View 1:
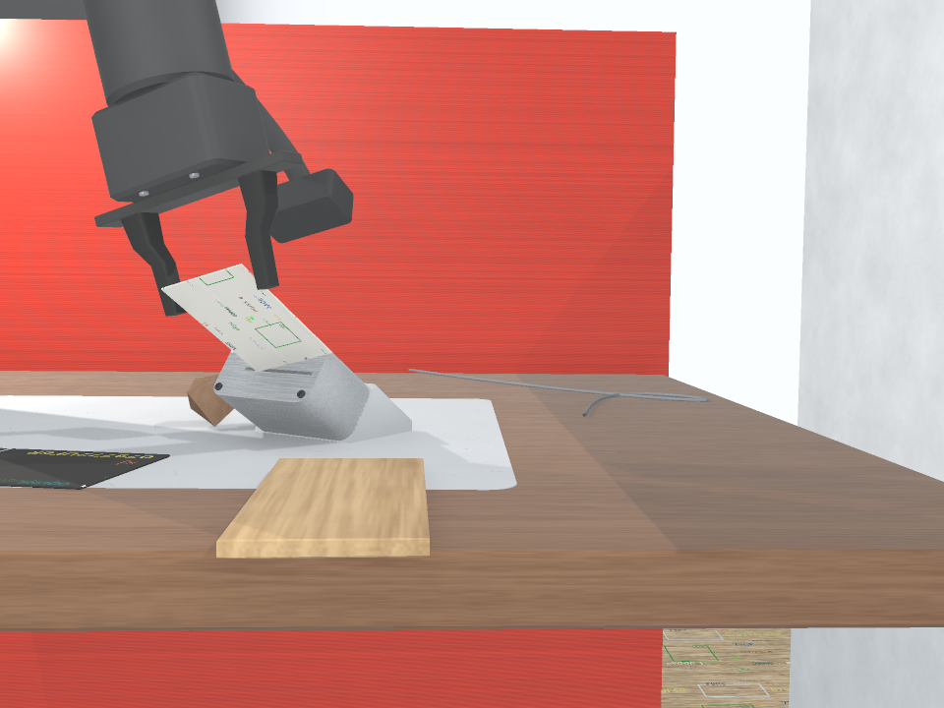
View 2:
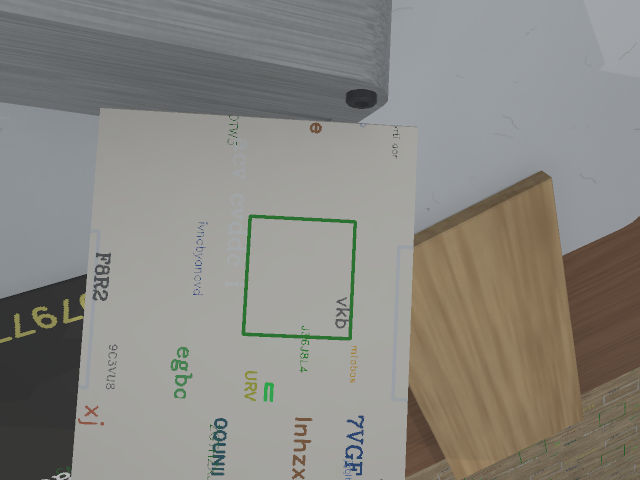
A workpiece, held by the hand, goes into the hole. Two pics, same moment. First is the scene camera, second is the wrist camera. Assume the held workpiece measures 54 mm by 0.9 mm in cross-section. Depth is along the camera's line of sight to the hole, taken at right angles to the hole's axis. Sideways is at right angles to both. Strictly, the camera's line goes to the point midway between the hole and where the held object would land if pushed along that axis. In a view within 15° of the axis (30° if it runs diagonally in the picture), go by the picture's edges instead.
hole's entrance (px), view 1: (277, 370)
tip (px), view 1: (294, 362)
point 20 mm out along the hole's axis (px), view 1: (257, 353)
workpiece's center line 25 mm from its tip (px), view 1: (269, 339)
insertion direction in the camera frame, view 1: [0.44, 0.53, 0.72]
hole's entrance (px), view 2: (181, 96)
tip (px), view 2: (261, 117)
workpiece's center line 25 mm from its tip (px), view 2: (252, 263)
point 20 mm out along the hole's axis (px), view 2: (173, 211)
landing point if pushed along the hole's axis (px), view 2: (262, 99)
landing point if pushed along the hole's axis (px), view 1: (297, 365)
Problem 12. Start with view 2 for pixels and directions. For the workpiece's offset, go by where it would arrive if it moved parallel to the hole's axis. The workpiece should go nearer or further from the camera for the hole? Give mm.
Further, 3.3 mm.
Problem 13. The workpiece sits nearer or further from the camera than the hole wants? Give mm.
Nearer, 3.3 mm.
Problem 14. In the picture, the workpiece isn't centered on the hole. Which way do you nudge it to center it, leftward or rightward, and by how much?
Leftward, 13.6 mm
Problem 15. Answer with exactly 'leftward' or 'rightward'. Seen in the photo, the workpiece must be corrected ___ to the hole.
leftward
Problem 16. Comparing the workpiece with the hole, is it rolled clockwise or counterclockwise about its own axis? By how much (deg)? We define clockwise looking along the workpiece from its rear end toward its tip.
counterclockwise, 17°
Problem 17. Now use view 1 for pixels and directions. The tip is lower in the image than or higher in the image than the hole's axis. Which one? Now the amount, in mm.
higher, 10.3 mm
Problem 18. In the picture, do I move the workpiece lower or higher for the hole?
Move it lower in the picture.
